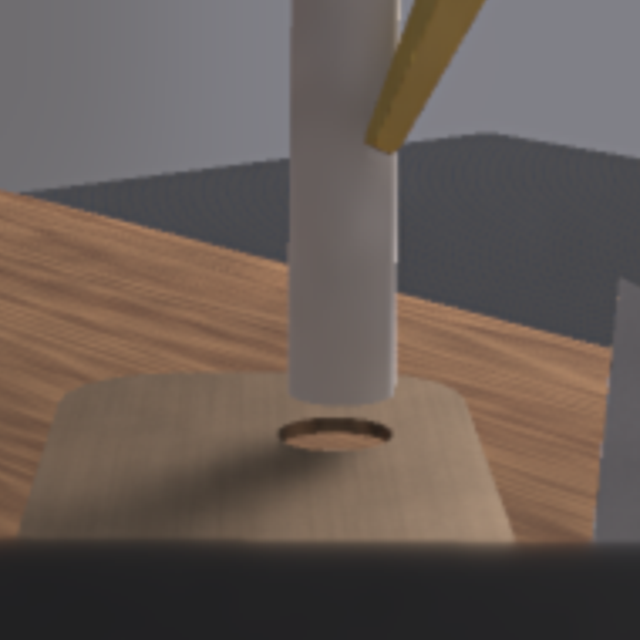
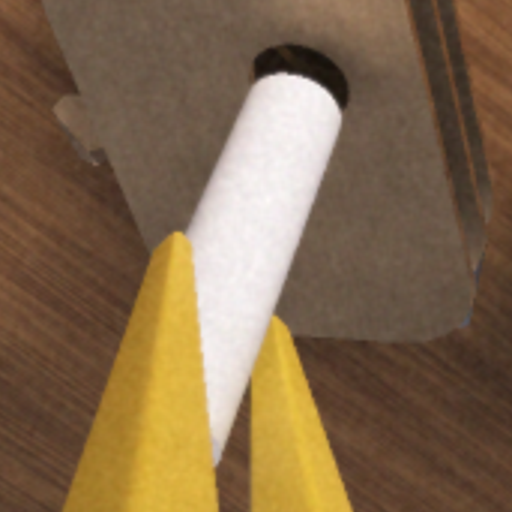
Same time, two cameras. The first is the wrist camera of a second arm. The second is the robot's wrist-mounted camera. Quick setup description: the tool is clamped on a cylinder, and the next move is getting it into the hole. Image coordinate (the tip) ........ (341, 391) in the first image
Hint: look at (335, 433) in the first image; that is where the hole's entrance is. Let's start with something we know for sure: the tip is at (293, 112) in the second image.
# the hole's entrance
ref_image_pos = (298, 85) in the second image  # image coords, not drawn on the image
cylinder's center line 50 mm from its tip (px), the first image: (344, 78)
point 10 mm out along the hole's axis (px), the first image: (335, 372)
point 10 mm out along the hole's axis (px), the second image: (283, 122)
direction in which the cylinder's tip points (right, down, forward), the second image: [0.34, -0.63, 0.70]
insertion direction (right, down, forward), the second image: [0.34, -0.63, 0.70]
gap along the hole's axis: 7 mm
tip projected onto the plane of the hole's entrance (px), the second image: (303, 87)
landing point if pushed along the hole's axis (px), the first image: (340, 434)

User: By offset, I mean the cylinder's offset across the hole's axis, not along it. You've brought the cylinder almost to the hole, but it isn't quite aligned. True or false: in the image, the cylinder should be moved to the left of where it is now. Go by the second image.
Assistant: True

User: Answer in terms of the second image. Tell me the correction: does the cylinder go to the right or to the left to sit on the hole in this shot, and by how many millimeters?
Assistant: To the left, 1 millimeter
